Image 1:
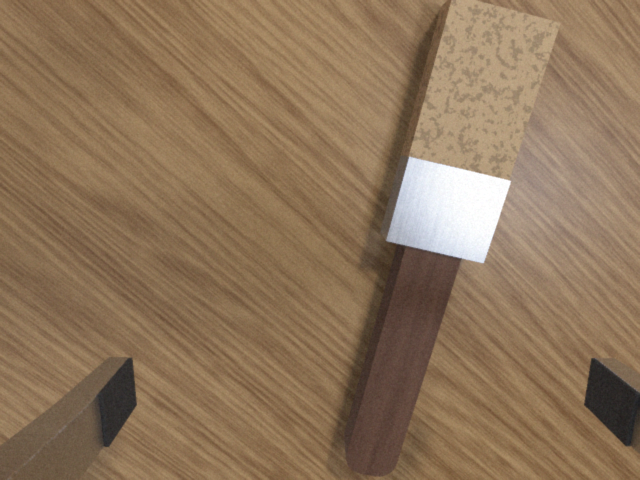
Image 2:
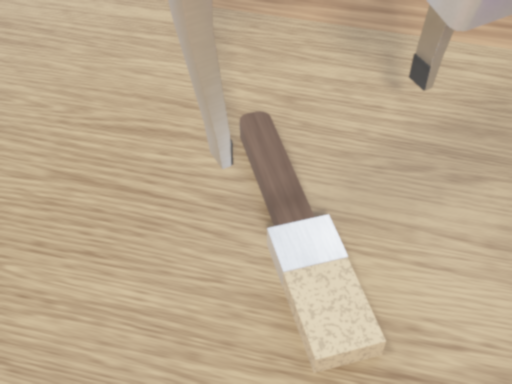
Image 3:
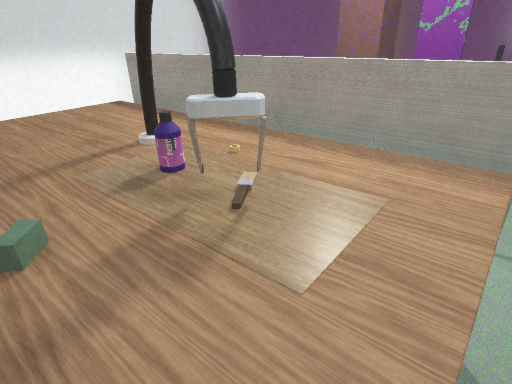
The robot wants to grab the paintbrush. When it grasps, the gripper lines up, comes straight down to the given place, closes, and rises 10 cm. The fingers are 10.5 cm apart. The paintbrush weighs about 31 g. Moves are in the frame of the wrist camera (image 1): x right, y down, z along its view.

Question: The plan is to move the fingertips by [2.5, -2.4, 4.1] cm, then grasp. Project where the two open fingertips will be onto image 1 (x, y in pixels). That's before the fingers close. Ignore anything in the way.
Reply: [266, 267] and [589, 269]

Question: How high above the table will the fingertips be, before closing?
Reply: 0.7 cm

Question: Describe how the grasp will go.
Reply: It's held firmly, and lifts cleanly.

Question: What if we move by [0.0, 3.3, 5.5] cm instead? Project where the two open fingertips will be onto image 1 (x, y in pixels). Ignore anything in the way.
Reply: [200, 423] and [494, 423]

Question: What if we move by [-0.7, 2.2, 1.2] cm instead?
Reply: [126, 450] and [531, 450]
